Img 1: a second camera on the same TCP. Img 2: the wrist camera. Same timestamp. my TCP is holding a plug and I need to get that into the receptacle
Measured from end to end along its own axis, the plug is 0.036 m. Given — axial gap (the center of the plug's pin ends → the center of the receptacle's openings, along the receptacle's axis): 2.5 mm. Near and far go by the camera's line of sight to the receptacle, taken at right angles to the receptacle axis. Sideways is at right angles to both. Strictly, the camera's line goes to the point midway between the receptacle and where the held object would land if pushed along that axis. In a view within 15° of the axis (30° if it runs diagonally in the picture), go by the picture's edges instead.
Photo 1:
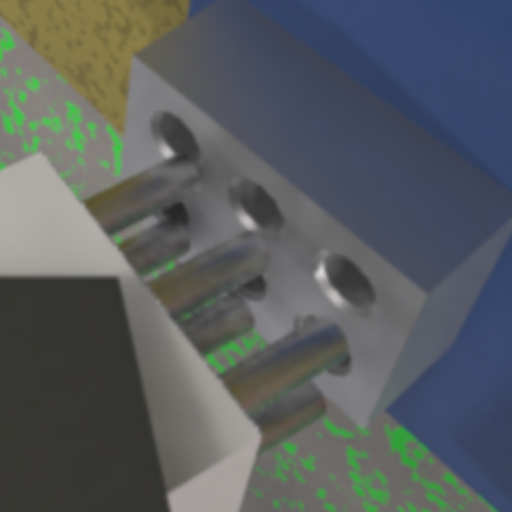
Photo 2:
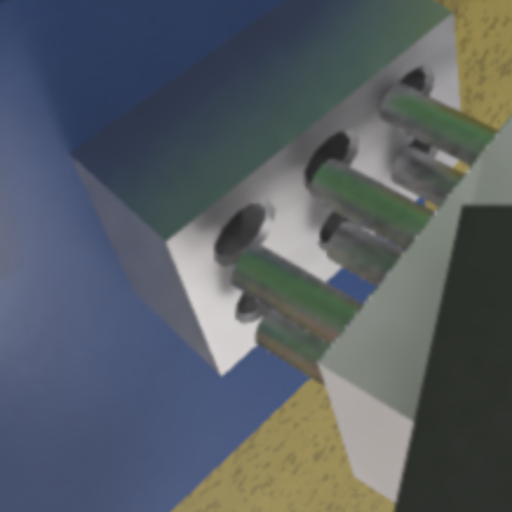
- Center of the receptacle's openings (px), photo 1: (247,241)
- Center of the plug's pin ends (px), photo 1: (248,281)
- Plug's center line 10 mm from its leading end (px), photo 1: (174,322)
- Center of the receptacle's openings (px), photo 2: (338,192)
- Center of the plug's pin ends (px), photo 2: (332,210)
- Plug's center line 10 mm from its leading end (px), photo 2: (406,251)
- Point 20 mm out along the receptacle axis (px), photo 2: (468,296)
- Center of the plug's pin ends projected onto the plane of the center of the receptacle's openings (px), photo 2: (317,198)
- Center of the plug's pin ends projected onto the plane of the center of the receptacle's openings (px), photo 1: (263,268)
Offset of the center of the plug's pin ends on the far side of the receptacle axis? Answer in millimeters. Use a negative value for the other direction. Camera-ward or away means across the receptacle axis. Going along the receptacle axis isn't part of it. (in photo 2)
-2.9
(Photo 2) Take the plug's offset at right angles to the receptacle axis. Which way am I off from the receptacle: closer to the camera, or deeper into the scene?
Closer to the camera.
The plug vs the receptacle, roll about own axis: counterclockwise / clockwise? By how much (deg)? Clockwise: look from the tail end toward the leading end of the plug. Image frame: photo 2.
0.8 deg counterclockwise
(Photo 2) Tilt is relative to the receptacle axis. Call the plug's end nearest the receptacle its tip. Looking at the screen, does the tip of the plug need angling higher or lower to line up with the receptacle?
Higher
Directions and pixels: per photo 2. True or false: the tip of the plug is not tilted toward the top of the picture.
True
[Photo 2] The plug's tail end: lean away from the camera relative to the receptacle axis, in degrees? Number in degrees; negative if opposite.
3.0
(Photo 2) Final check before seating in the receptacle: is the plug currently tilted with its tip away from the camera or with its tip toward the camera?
It is tilted with its tip 3.0° toward the camera.
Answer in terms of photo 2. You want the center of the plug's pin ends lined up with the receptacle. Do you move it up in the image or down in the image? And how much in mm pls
1.9 mm up
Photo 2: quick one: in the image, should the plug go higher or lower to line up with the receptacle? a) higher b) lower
a
